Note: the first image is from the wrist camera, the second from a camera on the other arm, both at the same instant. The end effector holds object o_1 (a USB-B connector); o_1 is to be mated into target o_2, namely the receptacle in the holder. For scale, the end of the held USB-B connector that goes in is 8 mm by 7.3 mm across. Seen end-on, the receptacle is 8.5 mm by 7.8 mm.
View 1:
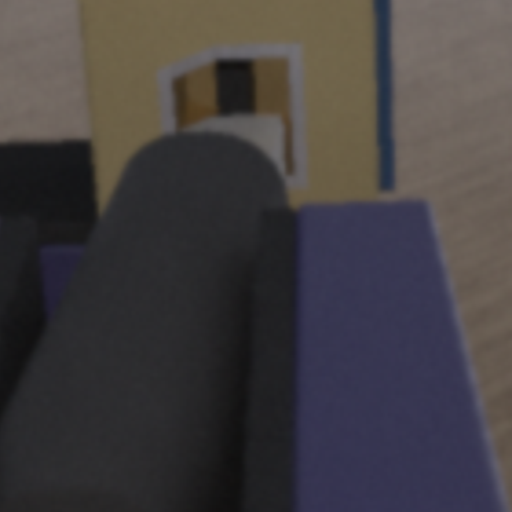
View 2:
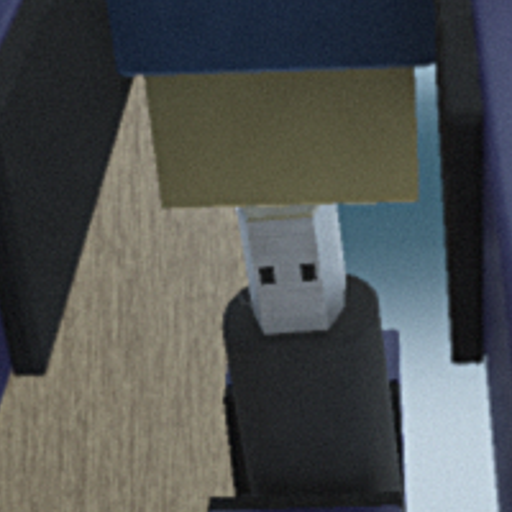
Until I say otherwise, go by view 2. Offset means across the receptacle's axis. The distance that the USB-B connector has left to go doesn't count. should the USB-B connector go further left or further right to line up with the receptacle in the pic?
further right
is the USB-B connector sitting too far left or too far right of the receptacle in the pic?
too far left
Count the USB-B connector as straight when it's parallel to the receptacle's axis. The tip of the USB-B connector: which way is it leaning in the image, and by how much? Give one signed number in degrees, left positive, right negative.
3°
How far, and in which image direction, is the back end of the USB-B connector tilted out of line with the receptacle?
3° to the right
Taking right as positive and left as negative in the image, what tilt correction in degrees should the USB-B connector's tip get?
3°
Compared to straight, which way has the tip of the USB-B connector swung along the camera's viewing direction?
Away from the camera
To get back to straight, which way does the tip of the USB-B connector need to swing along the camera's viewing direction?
Toward the camera
